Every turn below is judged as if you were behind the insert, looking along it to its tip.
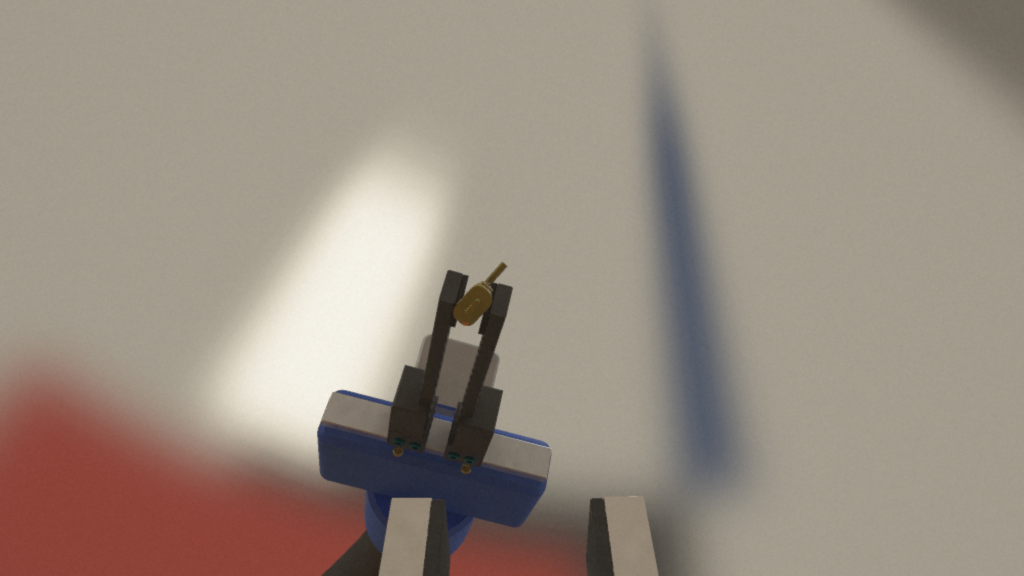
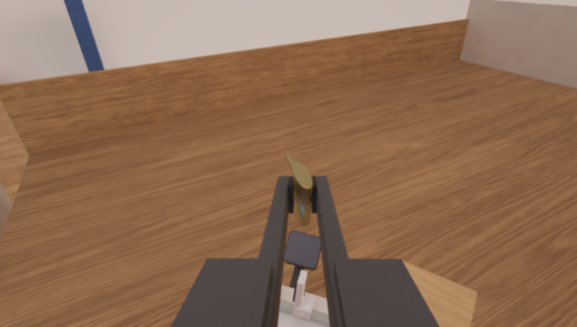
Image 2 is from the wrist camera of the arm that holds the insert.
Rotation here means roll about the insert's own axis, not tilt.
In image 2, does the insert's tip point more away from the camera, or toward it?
away
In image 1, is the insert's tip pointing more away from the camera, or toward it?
toward
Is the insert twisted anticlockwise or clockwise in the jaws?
anticlockwise
